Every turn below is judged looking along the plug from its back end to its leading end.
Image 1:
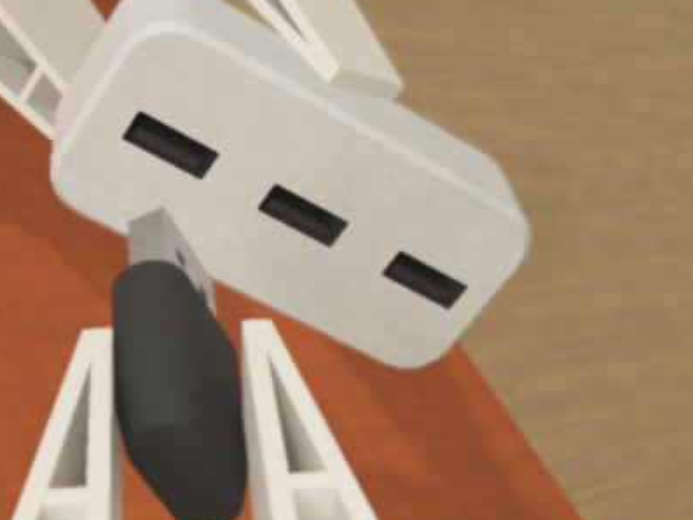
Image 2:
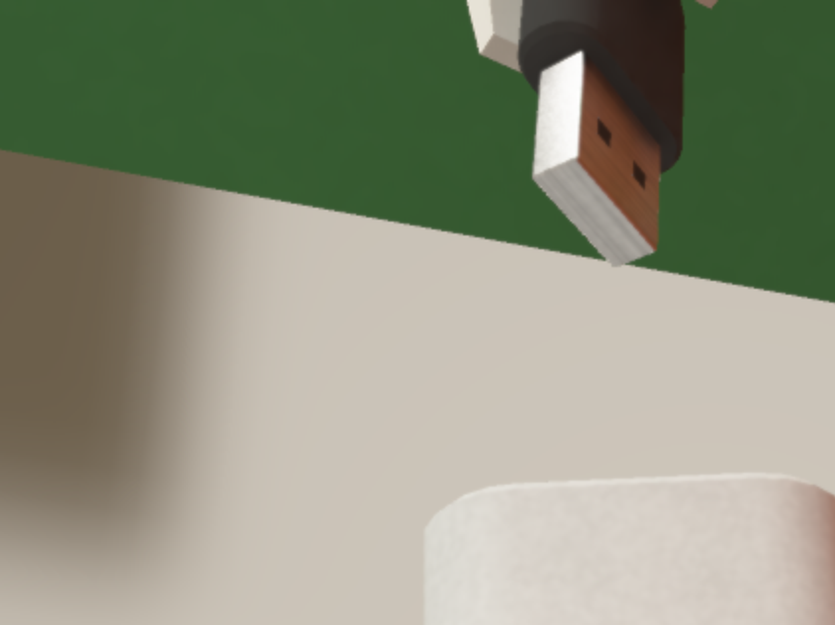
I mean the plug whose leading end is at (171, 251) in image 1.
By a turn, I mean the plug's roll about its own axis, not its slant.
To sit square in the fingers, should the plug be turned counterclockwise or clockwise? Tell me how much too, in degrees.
clockwise, 25°

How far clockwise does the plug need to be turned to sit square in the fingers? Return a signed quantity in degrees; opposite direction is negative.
25

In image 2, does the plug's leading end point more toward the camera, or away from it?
toward
